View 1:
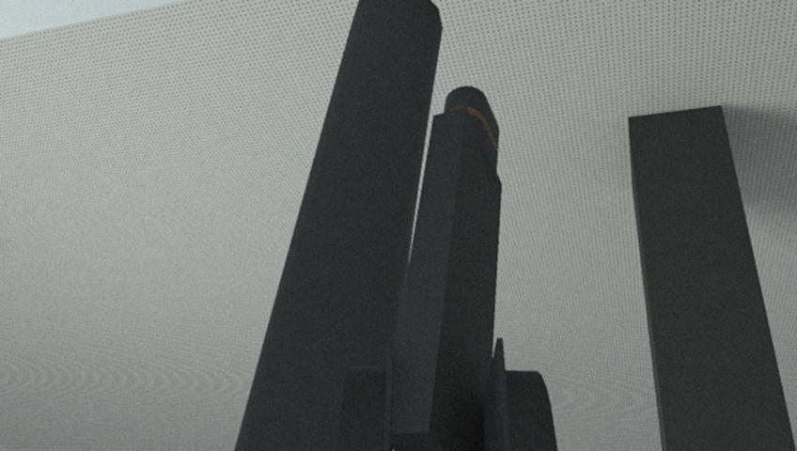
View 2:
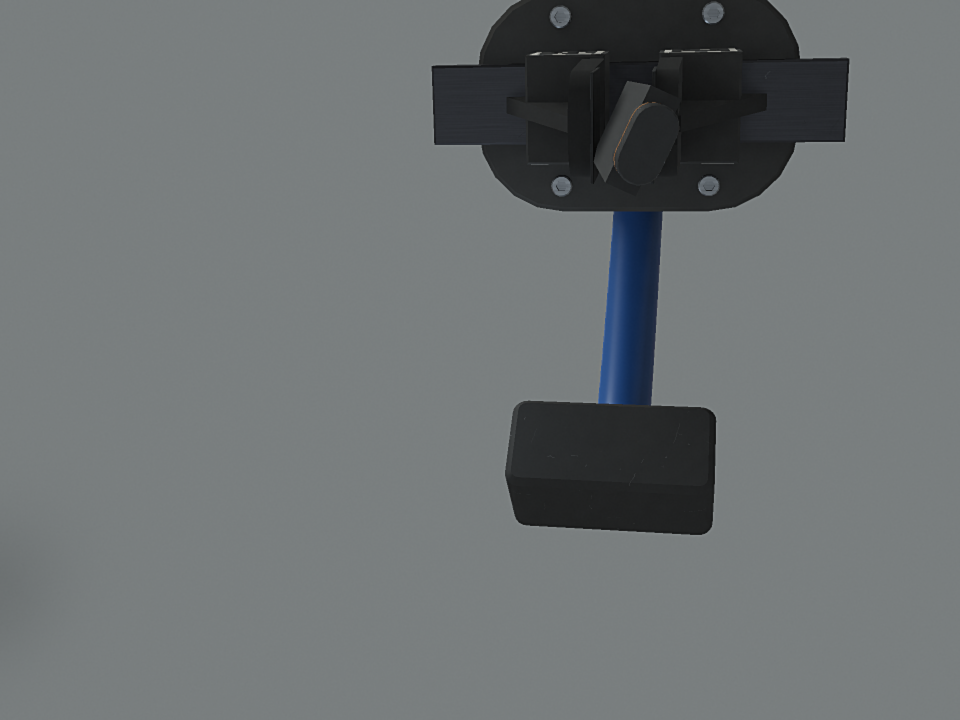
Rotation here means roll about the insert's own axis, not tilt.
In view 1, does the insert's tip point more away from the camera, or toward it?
Away
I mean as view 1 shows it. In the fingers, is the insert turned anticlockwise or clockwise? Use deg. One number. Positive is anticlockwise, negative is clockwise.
25
